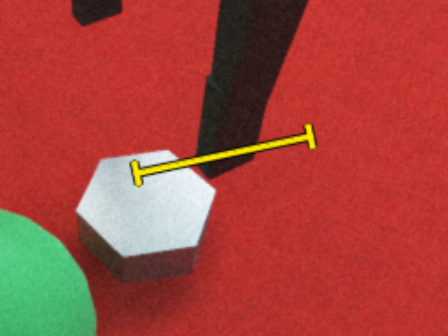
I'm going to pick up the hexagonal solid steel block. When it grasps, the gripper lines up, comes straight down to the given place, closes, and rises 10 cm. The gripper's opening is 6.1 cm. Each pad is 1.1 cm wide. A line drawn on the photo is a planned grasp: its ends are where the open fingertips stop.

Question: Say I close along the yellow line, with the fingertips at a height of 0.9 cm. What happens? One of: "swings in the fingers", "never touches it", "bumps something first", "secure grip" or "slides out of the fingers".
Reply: bumps something first
